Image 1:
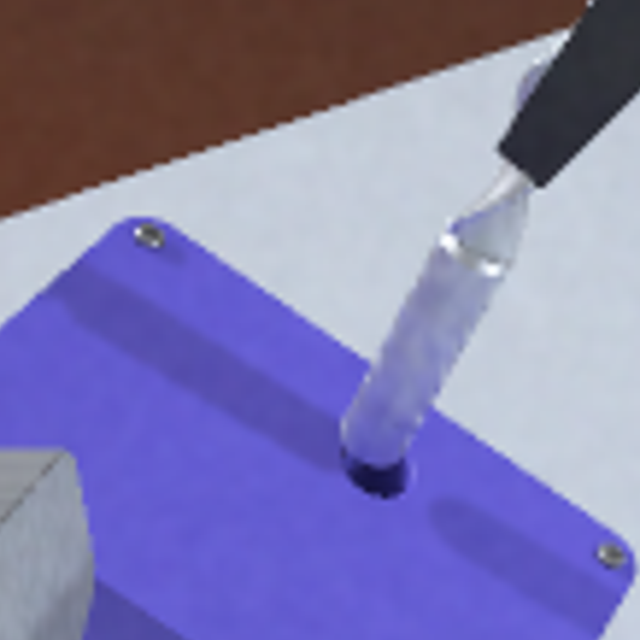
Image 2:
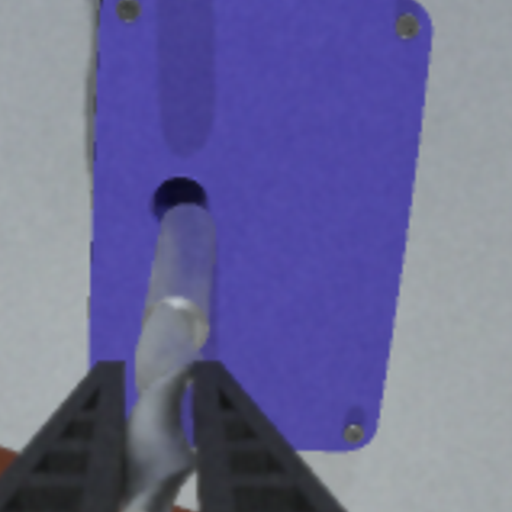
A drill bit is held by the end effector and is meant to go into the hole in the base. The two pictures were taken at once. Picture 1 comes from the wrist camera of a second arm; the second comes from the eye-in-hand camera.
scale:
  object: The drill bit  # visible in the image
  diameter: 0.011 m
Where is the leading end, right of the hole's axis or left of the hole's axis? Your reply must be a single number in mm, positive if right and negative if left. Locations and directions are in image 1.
-3.1
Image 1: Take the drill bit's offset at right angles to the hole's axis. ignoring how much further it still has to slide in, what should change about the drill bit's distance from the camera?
make it farther
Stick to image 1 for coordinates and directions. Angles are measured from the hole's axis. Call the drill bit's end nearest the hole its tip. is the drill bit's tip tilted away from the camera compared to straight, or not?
no
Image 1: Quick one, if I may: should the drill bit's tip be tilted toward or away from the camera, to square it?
Away
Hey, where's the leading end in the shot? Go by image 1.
(370, 443)
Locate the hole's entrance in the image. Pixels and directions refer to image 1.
(379, 466)
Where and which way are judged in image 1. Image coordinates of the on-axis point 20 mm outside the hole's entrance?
(422, 390)
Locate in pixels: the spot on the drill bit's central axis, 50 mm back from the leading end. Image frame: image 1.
(496, 213)
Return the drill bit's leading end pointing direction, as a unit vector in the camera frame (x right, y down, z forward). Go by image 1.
[-0.42, 0.56, 0.71]
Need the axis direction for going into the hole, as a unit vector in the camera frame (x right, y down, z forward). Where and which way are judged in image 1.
[-0.40, 0.51, 0.76]
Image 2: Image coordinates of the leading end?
(188, 227)
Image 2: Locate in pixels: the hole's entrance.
(180, 204)
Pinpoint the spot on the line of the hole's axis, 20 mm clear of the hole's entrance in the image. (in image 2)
(181, 242)
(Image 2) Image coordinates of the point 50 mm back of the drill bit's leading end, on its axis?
(172, 346)
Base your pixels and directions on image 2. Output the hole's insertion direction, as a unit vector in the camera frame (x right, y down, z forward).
[0.00, -0.34, 0.94]
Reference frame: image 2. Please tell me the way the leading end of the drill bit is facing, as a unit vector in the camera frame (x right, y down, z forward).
[0.07, -0.34, 0.94]
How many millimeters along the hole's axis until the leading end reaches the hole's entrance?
5.2 mm
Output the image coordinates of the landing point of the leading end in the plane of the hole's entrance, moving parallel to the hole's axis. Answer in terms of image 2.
(187, 218)
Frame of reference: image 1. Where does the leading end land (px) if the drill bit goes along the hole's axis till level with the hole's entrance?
(359, 462)
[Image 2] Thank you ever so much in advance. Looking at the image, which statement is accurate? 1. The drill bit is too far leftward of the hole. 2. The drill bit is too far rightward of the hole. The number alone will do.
2
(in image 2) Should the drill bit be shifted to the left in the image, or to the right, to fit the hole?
It should be shifted to the left.
